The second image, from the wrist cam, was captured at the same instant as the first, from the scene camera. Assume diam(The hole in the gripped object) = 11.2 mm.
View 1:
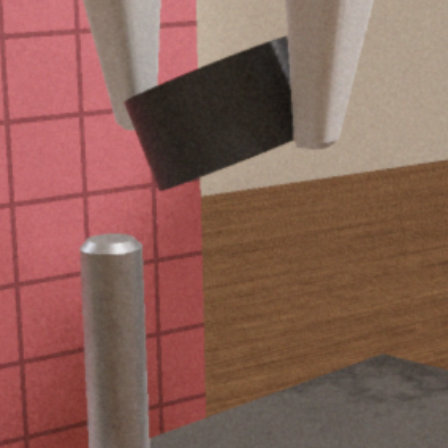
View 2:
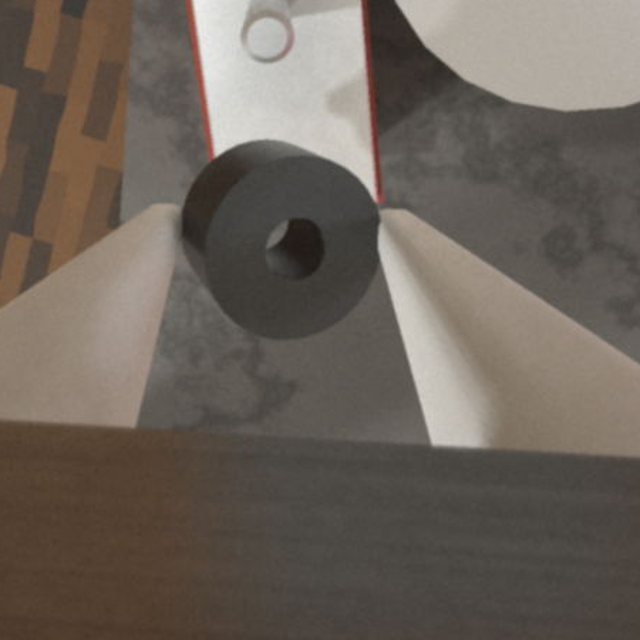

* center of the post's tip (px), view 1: (110, 238)
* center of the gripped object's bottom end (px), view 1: (242, 158)
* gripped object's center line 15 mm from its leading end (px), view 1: (212, 81)
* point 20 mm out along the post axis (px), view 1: (105, 118)
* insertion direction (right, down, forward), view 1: [0.02, 0.96, 0.27]
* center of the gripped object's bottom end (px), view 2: (261, 222)
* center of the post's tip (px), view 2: (267, 37)
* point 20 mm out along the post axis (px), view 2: (266, 55)
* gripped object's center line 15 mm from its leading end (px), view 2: (290, 245)
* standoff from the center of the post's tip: 8 mm
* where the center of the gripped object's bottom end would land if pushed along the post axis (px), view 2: (261, 205)
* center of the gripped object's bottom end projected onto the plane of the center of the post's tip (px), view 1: (242, 204)

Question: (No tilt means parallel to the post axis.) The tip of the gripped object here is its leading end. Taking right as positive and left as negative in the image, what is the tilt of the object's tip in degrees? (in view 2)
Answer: -21°

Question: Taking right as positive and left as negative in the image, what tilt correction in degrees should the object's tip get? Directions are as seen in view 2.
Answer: 21°

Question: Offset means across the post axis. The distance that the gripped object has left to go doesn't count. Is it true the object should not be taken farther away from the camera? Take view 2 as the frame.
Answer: Yes

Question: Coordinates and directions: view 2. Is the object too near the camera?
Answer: No

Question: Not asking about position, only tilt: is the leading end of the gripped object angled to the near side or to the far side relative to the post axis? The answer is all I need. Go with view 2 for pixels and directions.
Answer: far side

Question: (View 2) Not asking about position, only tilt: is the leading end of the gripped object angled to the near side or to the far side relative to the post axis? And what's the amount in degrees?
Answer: far side, 7 degrees

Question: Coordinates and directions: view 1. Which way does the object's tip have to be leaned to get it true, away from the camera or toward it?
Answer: Away

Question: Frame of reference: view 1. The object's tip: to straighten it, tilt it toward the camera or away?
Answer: Away, by 9°.

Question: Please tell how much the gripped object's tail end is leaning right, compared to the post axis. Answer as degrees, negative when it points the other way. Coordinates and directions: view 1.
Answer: -20

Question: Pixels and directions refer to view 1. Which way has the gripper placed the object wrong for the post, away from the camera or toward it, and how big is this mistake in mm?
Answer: Away from the camera, 26 mm.

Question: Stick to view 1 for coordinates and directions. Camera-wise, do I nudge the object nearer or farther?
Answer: nearer
